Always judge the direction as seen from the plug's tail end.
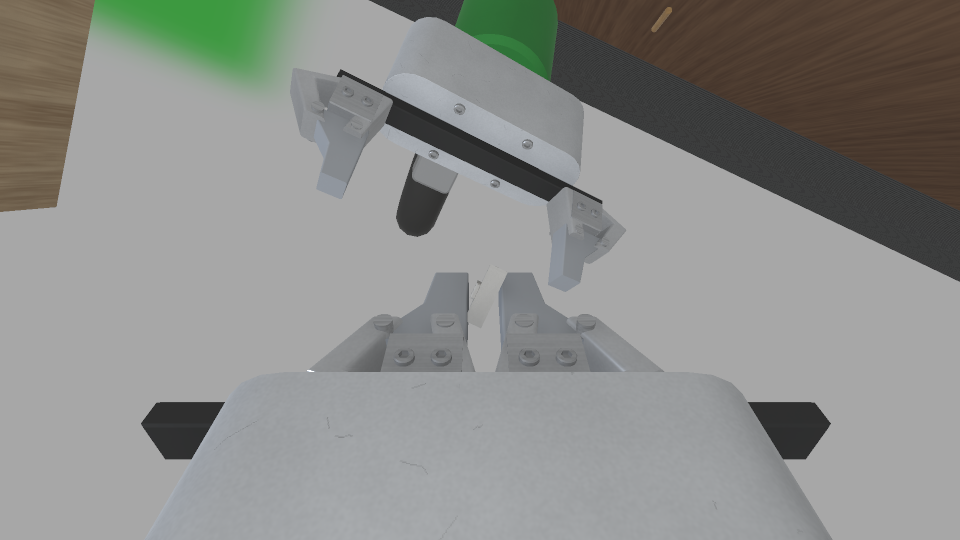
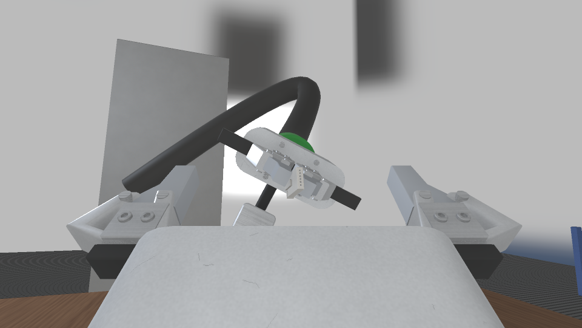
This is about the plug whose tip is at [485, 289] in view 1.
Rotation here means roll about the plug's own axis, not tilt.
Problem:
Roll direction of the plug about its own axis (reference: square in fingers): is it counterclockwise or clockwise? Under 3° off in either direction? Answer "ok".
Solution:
clockwise
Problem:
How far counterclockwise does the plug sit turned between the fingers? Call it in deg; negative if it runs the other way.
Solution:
-25.5
